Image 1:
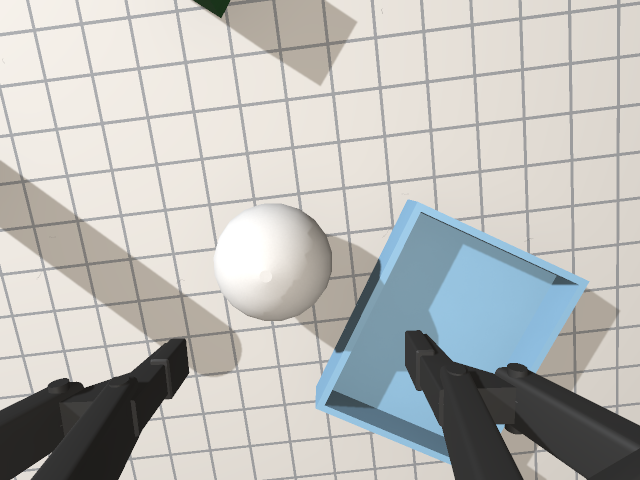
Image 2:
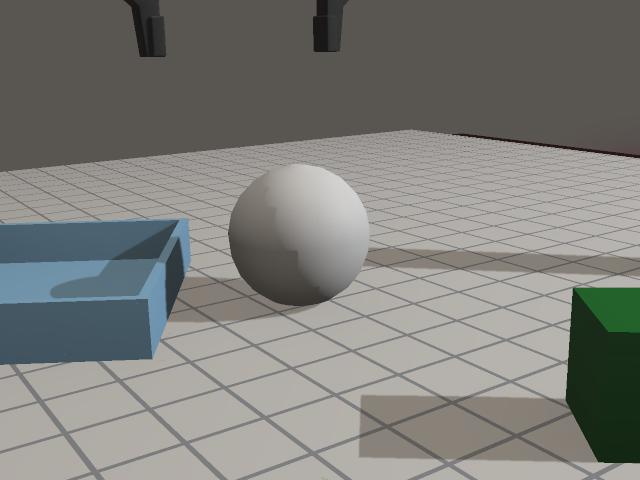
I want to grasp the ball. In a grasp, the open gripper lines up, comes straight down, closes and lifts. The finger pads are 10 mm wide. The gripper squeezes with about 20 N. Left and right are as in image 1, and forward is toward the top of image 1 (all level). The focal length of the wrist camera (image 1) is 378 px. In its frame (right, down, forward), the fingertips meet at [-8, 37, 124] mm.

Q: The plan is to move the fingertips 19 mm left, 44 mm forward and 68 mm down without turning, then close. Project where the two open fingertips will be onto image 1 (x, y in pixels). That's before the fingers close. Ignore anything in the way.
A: [193, 207] and [338, 202]

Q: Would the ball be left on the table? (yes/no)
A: yes

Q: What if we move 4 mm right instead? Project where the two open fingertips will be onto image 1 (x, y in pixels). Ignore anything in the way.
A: [200, 355] and [417, 348]

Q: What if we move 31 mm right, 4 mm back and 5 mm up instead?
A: [281, 376] and [507, 368]
